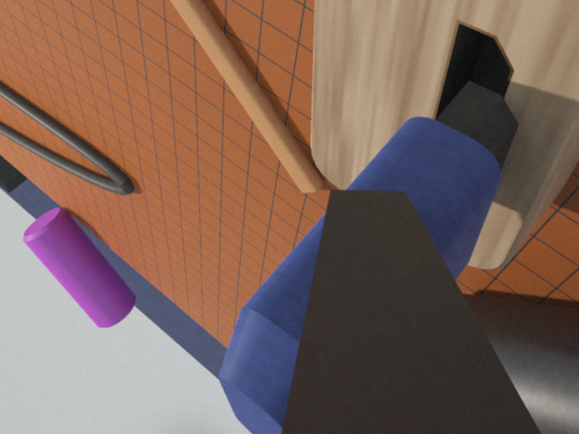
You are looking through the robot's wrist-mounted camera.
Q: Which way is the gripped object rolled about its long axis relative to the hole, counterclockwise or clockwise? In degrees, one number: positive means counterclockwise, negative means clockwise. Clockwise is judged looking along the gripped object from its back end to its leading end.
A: 0
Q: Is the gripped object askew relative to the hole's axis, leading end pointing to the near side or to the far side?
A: near side
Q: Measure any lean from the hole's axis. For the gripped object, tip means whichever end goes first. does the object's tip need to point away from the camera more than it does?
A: yes
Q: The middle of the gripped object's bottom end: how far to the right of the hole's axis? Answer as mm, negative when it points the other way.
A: 5
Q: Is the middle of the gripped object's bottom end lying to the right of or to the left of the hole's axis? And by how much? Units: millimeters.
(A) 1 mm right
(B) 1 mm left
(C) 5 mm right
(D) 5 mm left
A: C
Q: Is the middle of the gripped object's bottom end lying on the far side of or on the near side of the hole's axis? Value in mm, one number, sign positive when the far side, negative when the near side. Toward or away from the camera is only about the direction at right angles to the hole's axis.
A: 4
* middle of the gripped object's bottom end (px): (480, 146)
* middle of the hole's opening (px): (468, 101)
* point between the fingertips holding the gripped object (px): (354, 280)
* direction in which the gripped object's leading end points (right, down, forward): [0.64, -0.68, 0.35]
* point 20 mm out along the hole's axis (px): (376, 205)
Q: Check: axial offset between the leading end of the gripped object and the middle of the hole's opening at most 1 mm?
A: yes
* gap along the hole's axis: 1 mm
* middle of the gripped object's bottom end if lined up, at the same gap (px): (465, 105)
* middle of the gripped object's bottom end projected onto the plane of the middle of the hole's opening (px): (484, 142)
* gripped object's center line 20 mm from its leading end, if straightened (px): (392, 251)
